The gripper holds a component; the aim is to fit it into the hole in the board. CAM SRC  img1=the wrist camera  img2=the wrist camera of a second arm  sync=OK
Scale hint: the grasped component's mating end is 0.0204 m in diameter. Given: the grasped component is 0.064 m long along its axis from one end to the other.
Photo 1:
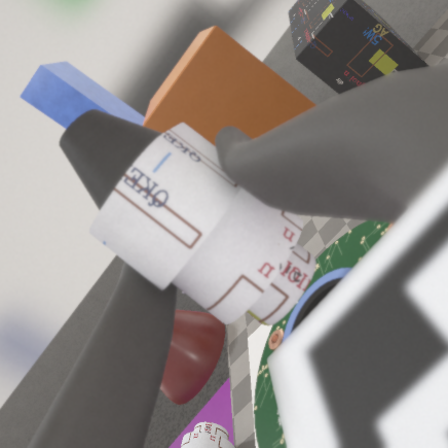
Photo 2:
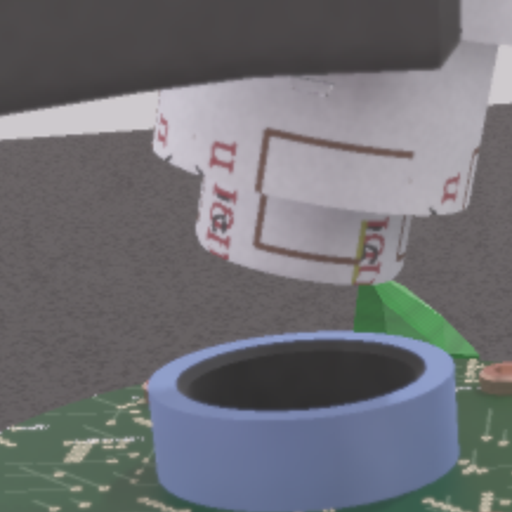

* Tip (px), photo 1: [289, 291]
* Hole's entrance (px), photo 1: [324, 323]
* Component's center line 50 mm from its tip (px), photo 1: [124, 163]
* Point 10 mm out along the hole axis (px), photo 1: [293, 302]
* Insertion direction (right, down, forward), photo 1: [0.80, 0.57, 0.20]
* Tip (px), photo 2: [298, 256]
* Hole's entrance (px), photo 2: [301, 373]
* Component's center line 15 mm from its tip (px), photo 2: [323, 102]
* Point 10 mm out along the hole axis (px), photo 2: [293, 275]
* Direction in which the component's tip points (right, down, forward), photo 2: [-0.19, 0.91, 0.36]
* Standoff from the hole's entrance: 12.2 mm
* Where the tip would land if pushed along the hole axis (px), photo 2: [308, 377]
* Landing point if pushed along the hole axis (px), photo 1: [327, 317]
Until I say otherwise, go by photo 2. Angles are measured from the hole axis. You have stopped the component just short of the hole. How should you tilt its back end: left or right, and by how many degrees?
Left, 14°
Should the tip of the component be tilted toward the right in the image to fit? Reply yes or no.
yes
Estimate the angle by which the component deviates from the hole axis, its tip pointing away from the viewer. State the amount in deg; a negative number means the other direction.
-1
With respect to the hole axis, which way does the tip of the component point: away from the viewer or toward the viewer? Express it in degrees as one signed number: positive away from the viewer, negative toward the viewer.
-1
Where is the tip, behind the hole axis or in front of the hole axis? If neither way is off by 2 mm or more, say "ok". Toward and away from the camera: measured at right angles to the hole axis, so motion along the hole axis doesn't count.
ok
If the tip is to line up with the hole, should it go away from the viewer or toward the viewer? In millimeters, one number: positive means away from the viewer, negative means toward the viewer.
1.6
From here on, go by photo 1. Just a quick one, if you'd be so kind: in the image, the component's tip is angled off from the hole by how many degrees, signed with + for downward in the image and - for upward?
+4°
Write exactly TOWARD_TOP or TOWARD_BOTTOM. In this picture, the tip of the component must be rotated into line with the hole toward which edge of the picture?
TOWARD_TOP
